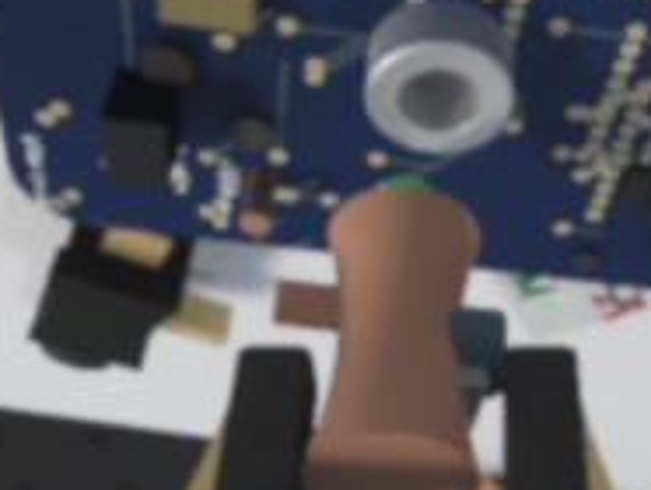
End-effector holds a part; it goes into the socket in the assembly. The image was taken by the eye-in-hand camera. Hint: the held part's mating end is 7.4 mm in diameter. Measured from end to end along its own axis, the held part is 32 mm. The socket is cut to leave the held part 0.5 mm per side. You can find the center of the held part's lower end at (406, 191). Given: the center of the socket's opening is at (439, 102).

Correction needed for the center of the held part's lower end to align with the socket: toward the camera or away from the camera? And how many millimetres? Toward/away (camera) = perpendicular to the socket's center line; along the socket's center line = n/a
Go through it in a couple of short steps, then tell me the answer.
Tip at (406, 191), socket at (439, 102)
Gap along the axis ≈ 4.8 mm
Pushed straight in, it lands at (408, 158)
Its miss has a component of 57.0 px away from the camera
Scale that way ≈ 7.11 px/mm
Offset = 57.0 / 7.11 = 8.0 mm
Answer: toward, 8.0 mm
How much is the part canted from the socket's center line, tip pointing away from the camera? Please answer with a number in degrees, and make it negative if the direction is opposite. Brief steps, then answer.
Tip at (406, 191)
30 mm back along its center line: (391, 462)
If it were straight, that would be at (391, 462)
The difference has a component of 0.0 px away from the camera
At about 6.04 px/mm, that's 0.0 / 6.04 = 0.0 mm
Its tail end leans asin(0.0 / 30) = 0° that way
Answer: 0
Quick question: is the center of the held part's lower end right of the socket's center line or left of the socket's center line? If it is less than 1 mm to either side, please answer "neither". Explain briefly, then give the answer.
Tip at (406, 191), socket at (439, 102)
Gap along the axis ≈ 4.8 mm
Pushed straight in, it lands at (408, 158)
Its miss has a component of 28.7 px left
Scale that way ≈ 9.87 px/mm
Offset = 28.7 / 9.87 = 2.9 mm
Answer: left
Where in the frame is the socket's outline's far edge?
(438, 132)
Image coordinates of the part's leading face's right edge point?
(431, 192)
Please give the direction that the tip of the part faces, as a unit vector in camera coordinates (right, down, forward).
[0.00, -0.73, 0.69]
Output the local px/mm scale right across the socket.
10.1
